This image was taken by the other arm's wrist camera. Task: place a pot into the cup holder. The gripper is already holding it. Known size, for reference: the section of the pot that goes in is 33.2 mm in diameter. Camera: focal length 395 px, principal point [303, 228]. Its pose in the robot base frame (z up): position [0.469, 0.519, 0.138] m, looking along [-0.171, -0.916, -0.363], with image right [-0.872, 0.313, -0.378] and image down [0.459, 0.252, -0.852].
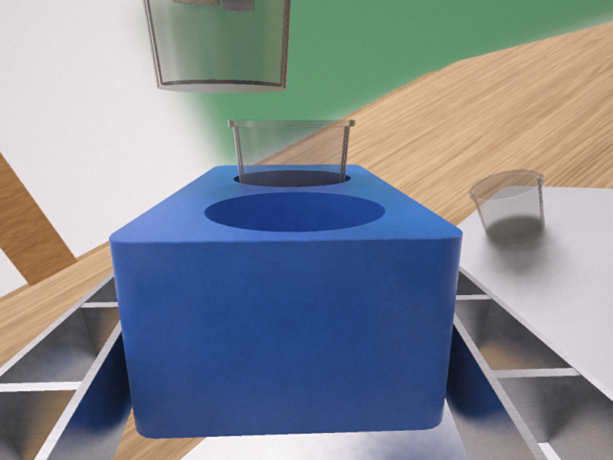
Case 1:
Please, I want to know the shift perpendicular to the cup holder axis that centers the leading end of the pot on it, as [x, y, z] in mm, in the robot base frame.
[-9.4, 30.4, -4.0]
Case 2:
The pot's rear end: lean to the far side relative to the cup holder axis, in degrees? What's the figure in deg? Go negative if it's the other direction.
0.0
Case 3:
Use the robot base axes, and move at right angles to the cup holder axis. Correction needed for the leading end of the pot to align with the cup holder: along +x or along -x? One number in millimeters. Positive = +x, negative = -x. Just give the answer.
-9
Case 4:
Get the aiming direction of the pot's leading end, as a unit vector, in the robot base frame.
[0.39, 0.00, -0.92]
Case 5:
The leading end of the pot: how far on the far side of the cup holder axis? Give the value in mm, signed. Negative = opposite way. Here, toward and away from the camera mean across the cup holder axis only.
+28
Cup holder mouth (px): [295, 207]
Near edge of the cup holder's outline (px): [306, 231]
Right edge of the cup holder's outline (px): [381, 205]
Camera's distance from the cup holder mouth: 8.7 cm
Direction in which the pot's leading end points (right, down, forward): [0.00, 0.96, 0.27]
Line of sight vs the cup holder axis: 77.6 deg
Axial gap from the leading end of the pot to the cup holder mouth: 26 mm
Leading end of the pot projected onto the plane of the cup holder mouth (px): [228, 188]
